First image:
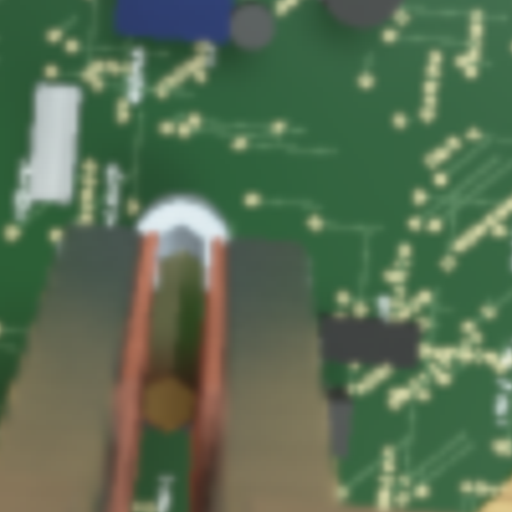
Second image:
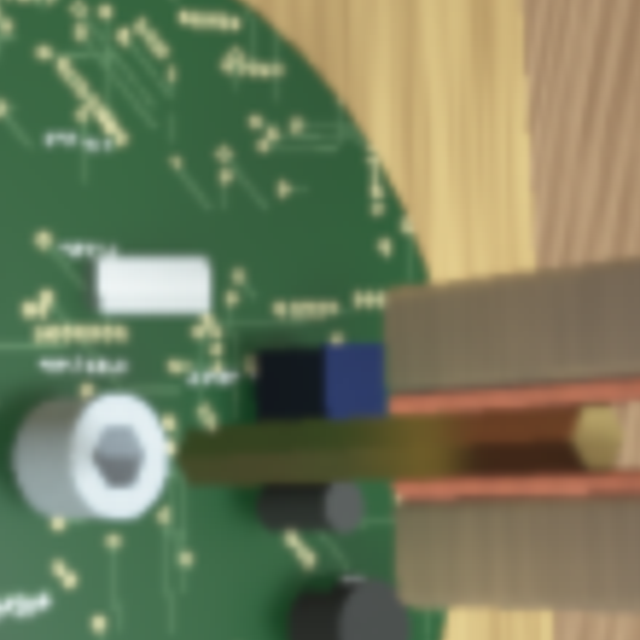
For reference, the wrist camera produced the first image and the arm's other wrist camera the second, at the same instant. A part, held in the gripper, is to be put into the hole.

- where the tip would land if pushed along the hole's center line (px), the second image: (113, 460)
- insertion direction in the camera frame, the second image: [-0.59, 0.03, 0.80]
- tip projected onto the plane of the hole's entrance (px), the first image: (183, 256)
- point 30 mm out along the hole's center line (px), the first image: (174, 312)
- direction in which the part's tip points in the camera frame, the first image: [0.06, -0.28, 0.96]
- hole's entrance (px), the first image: (180, 250)
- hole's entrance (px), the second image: (119, 456)

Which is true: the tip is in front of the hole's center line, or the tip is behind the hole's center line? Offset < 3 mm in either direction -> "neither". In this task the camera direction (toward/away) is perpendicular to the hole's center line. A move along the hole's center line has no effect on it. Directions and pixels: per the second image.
neither
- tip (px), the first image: (181, 272)
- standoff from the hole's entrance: 9 mm
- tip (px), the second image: (198, 456)

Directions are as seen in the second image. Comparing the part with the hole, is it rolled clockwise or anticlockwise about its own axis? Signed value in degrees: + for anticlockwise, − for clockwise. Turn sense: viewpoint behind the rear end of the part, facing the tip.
0
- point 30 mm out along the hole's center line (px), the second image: (450, 440)
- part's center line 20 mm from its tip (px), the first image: (175, 340)

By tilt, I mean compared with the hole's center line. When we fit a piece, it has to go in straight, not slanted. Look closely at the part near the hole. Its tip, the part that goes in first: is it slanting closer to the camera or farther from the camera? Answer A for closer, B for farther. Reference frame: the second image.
B

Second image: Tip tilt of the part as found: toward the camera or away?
As found, the tip is tilted 5° away from the camera.
